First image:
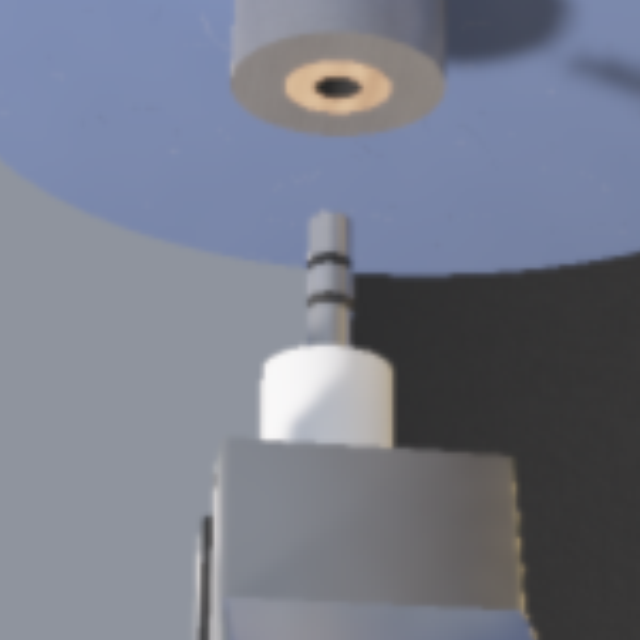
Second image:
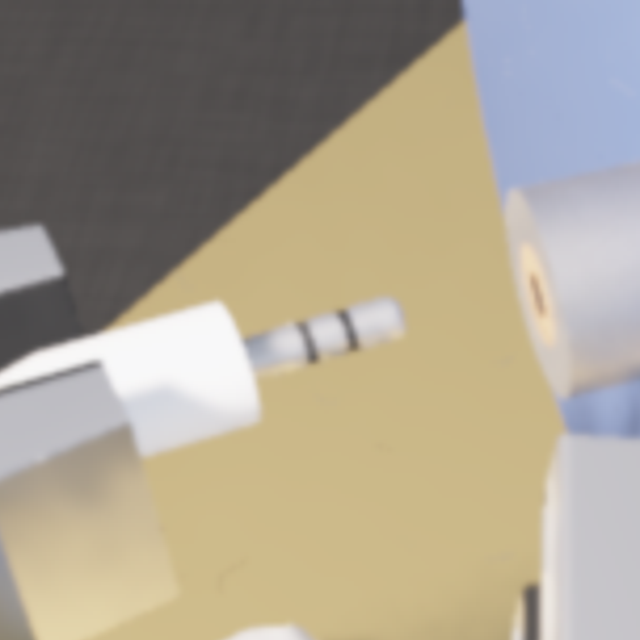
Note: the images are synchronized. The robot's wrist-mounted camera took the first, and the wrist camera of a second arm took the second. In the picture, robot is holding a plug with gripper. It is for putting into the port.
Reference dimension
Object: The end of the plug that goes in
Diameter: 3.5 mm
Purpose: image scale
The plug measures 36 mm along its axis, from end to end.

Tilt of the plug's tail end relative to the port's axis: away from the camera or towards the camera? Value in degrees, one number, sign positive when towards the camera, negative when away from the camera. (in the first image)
6
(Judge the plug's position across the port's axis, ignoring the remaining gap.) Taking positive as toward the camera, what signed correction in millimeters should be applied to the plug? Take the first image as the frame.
+1 mm
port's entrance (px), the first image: (337,87)
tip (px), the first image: (330,217)
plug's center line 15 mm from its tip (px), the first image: (327,384)
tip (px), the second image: (399,315)
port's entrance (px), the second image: (538,295)
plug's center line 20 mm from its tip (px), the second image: (165,384)
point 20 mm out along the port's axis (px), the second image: (305,350)
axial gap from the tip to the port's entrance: 12 mm
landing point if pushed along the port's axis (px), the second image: (533,283)
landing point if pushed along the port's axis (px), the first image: (333,94)
